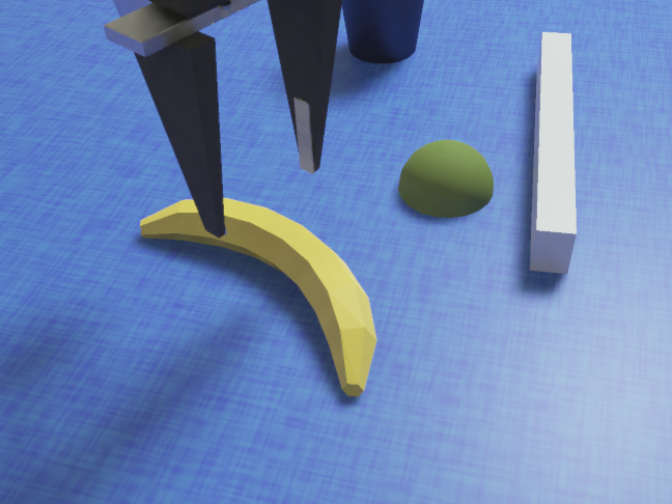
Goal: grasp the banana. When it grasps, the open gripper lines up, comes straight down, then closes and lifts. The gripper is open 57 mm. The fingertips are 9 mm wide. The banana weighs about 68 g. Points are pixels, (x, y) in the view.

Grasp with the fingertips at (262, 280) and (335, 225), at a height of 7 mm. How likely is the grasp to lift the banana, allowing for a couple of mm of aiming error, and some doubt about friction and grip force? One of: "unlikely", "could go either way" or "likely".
likely
